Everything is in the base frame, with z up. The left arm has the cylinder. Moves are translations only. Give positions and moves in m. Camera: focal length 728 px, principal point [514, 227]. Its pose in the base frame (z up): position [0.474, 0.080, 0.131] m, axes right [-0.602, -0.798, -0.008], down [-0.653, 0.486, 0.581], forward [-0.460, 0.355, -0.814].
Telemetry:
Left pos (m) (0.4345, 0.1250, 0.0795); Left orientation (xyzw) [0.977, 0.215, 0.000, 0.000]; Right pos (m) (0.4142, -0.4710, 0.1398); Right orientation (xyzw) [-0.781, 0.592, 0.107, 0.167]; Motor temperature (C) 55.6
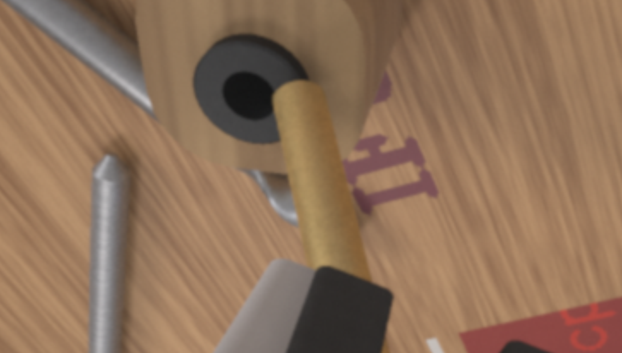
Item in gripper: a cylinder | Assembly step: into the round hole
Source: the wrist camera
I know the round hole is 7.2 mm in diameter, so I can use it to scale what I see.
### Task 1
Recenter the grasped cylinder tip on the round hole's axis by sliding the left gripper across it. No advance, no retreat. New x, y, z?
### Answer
(0.4380, 0.1313, 0.0795)
